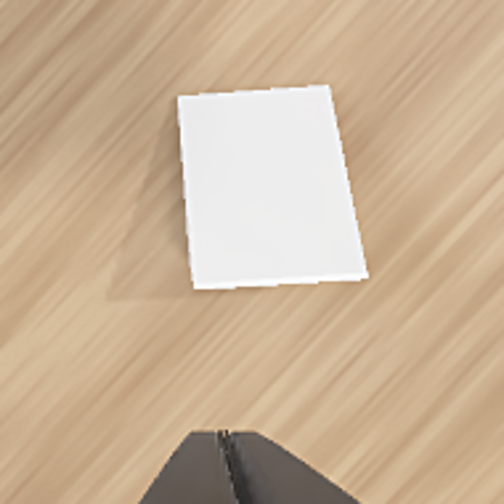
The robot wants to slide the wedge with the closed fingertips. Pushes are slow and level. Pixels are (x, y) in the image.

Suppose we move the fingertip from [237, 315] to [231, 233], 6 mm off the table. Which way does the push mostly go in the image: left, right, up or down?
up

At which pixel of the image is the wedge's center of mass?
[264, 204]

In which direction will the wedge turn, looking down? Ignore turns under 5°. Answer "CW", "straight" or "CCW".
CW
